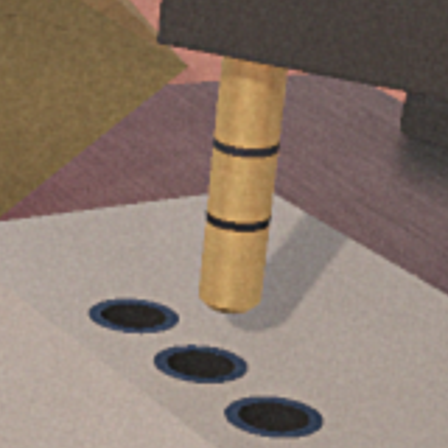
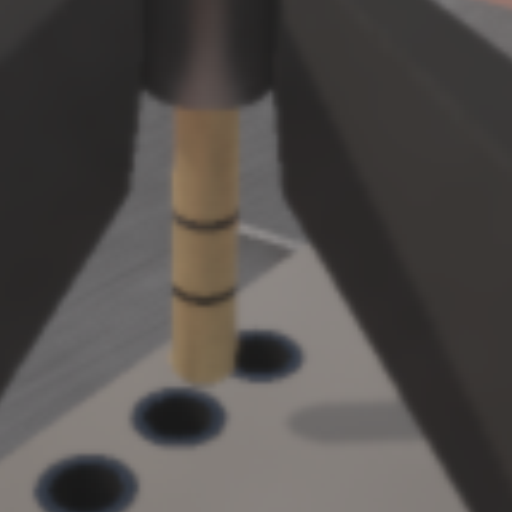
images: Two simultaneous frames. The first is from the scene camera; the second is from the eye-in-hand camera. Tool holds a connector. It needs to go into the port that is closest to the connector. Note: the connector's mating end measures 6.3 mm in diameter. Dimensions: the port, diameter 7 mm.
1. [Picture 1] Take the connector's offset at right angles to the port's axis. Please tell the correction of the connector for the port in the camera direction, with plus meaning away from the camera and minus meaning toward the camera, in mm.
-1.8 mm
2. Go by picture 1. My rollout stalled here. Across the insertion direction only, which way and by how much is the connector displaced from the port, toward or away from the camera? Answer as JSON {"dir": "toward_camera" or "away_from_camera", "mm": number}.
{"dir": "away_from_camera", "mm": 1.8}
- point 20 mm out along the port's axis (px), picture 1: [220, 174]
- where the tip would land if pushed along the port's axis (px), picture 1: [222, 359]
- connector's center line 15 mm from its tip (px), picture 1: [244, 162]
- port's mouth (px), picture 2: [178, 417]
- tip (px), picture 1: [228, 305]
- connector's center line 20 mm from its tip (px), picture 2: [206, 181]
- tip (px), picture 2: [203, 372]
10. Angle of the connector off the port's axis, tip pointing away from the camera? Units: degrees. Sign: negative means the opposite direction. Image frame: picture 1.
0
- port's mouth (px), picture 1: [200, 364]
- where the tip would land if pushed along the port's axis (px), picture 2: [202, 427]
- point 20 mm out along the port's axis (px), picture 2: [181, 229]
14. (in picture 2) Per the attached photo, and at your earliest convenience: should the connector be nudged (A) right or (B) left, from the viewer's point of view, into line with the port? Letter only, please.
B
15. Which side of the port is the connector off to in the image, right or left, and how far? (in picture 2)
Right, 2.4 mm
